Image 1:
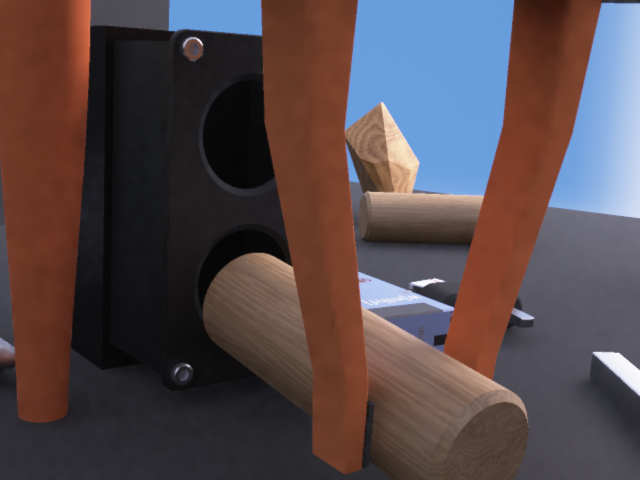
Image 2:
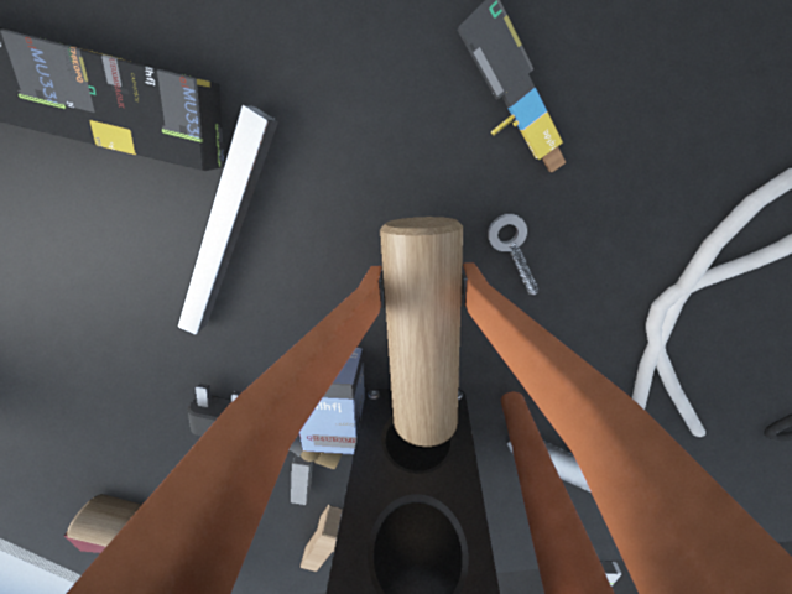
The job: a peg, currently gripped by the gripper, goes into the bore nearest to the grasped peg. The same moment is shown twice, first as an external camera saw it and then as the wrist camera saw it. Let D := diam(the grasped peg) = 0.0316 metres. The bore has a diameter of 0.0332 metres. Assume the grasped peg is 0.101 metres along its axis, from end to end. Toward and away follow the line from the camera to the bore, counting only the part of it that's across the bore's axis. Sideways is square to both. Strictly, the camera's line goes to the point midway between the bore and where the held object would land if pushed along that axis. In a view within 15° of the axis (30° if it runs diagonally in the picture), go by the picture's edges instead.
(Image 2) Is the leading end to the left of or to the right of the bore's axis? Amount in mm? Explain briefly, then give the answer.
Leading end at (425, 422), bore at (417, 436)
Gap along the axis ≈ 5.9 mm
Pushed straight in, it lands at (425, 429)
Its miss has a component of 8.0 px right
Scale that way ≈ 1.95 px/mm
Offset = 8.0 / 1.95 = 4.1 mm
Final answer: 4.1 mm right
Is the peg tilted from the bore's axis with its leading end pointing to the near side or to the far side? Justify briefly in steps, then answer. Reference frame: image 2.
If it were straight, the peg would be seen about 37° from end-on
It's seen about 44° from end-on
Its rear end leans 44 - 37 = 7° to the far side, so its leading end points to the near side
Final answer: Near side
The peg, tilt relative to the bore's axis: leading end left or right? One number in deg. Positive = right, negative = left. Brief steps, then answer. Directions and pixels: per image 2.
Leading end at (425, 422)
50 mm back along its center line: (423, 336)
If it were straight, that would be at (423, 344)
The difference has a component of 0.4 px right
At about 2.29 px/mm, that's 0.4 / 2.29 = 0.2 mm
Its rear end leans asin(0.2 / 50) = 0° that way
Final answer: 0
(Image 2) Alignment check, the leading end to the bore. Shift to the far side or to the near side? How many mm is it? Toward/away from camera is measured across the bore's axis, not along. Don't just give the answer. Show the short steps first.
Image 2: leading end at (425, 422), bore at (417, 436)
Image 1: leading end at (245, 299), bore at (246, 282)
Let g be the gap along the axis, d the offset away from image 2's camera, and s the offset to the right in image 2
s ≈ 4.1 mm
In image 2 it looks 6.4 mm out along the axis: 0.57 g + 0.82 d - 0.02 s = 6.4
In image 1 it looks 5.1 mm across the axis (down is positive): 0.91 d + 0.42 s = 5.1
Solving: g = 6.0 mm, d = 3.7 mm
Final answer: 3.7 mm to the near side
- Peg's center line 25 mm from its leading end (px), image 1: (291, 330)
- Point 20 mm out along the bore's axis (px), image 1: (282, 297)
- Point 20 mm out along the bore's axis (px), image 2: (416, 409)
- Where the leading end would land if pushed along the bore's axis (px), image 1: (234, 295)
